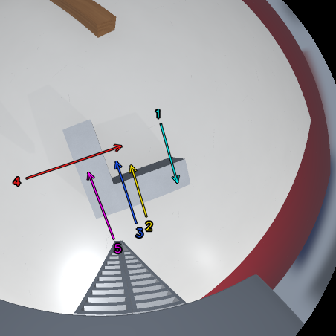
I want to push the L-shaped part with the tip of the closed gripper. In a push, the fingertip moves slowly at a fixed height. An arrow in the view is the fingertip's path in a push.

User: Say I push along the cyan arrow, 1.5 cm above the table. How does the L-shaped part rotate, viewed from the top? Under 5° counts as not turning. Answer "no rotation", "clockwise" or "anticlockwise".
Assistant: clockwise
